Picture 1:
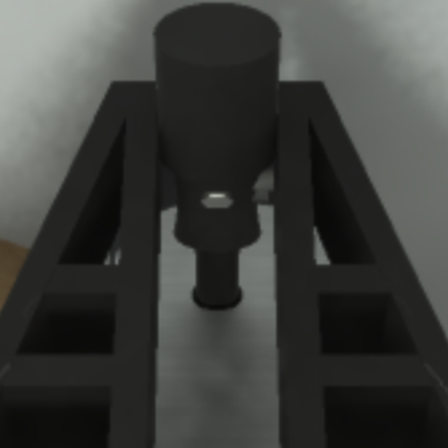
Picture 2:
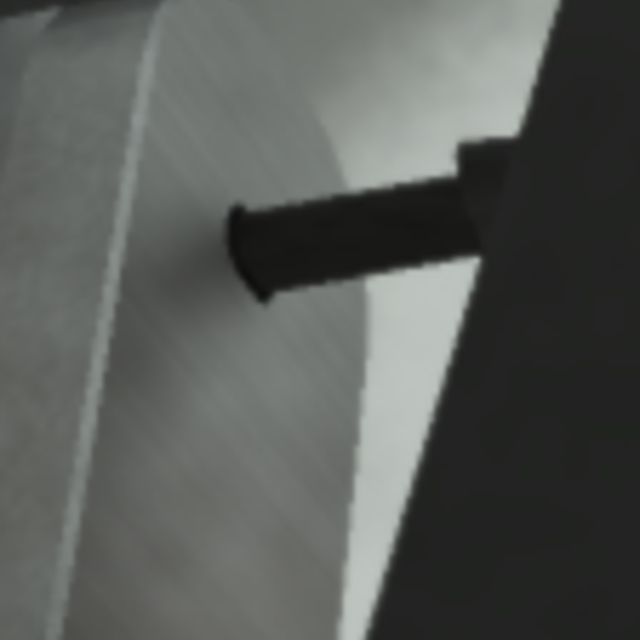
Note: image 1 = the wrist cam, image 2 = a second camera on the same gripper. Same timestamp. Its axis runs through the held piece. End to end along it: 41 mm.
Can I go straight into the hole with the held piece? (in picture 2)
Yes. It's lined up and straight, so guide it straight in.
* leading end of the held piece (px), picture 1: (217, 293)
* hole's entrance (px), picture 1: (217, 294)
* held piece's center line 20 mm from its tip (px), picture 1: (217, 181)
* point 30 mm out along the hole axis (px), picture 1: (217, 116)
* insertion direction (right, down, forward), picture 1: [0.00, 0.63, 0.78]
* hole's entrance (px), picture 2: (251, 254)
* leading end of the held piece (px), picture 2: (254, 253)
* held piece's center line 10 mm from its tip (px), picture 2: (460, 216)
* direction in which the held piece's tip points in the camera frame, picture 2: [-0.96, 0.18, 0.22]
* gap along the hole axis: 0.1 mm
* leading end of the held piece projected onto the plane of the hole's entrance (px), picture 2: (251, 254)
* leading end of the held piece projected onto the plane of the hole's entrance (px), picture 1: (217, 294)
